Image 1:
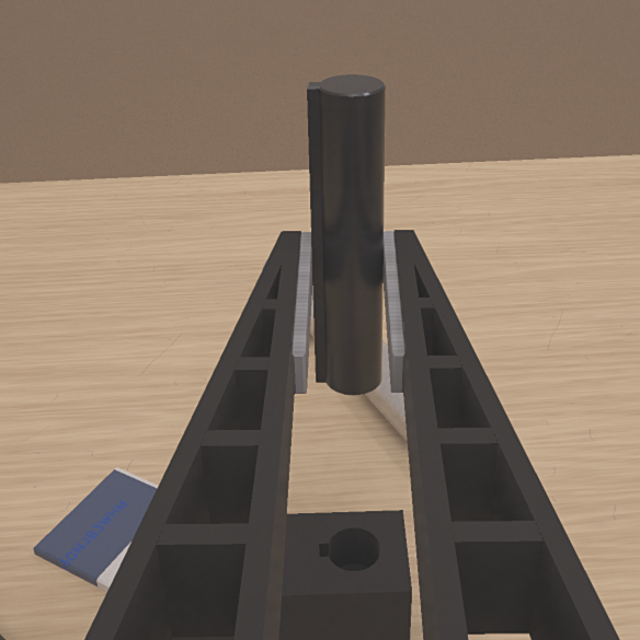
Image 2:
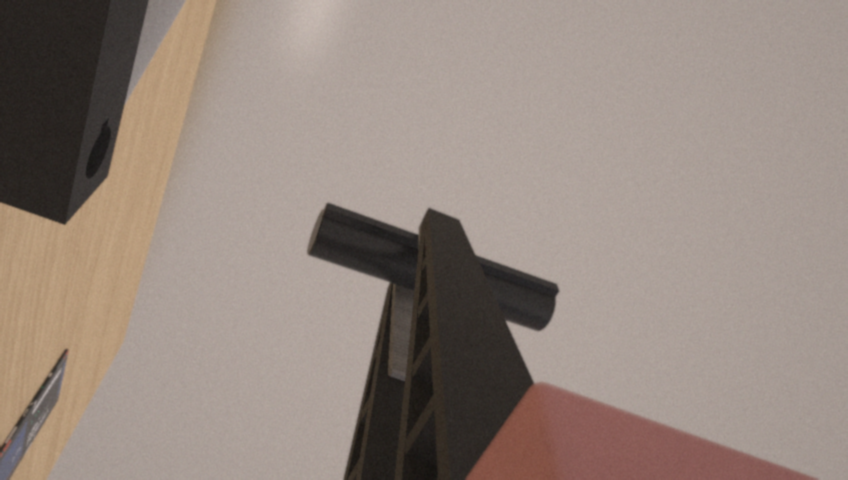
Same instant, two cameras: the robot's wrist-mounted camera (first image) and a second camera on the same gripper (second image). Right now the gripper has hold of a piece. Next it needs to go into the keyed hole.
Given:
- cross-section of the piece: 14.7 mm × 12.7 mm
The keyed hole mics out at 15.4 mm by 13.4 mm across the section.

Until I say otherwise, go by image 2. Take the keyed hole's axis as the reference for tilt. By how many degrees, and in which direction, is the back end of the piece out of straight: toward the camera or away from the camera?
2.9°, away from the camera
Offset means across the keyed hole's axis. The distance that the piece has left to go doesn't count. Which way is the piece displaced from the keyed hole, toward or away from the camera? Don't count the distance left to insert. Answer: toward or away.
away
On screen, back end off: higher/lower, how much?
Higher, 1.7°
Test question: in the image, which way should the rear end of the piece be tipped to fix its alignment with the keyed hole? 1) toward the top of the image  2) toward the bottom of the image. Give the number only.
2
